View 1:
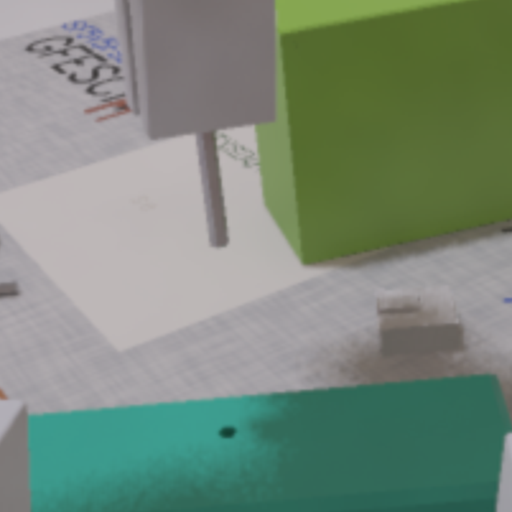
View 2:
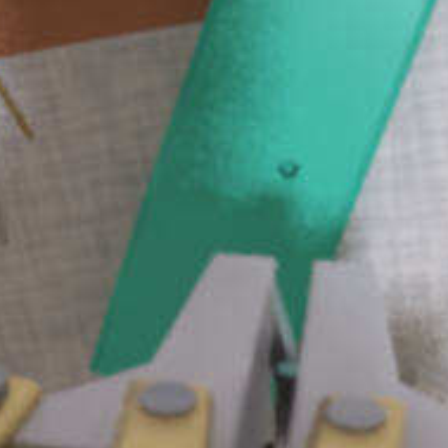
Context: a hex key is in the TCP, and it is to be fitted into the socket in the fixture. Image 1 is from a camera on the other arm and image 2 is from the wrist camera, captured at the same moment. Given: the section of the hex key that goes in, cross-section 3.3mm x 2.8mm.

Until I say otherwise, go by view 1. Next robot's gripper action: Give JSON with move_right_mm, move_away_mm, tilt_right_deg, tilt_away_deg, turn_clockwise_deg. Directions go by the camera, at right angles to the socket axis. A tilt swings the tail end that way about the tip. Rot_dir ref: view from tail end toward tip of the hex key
{"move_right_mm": -3.3, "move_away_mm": 0.6, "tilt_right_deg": -1, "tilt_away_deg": -13, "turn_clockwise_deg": 18}
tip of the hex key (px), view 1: (219, 245)
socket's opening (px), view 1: (227, 432)
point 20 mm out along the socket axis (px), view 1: (213, 339)
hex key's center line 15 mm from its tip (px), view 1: (208, 154)
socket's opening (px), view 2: (288, 168)
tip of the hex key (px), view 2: (257, 263)
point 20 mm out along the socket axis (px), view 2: (278, 202)
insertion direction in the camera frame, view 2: [0.04, -0.28, 0.96]
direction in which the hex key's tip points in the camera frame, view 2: [-0.17, -0.34, 0.92]
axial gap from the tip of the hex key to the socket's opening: 38 mm
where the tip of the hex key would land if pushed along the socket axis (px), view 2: (280, 186)
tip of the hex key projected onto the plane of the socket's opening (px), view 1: (246, 431)
